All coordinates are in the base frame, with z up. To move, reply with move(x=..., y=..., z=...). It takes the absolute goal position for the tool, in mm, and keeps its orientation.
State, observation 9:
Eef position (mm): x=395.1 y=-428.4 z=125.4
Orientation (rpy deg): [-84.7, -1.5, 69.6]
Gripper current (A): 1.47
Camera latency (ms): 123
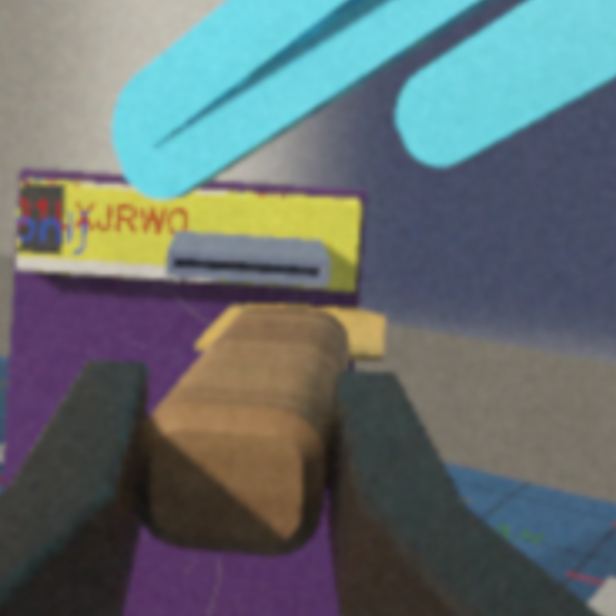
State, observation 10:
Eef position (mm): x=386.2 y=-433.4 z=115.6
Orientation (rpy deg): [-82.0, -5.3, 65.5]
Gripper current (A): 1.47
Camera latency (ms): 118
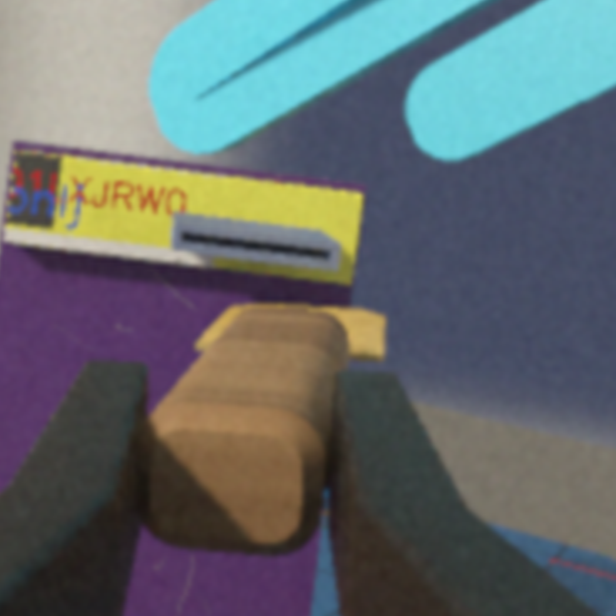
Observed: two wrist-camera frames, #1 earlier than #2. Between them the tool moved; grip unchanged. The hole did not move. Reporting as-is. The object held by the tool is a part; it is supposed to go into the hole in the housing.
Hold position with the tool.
move(x=386.2, y=-433.4, z=115.6)
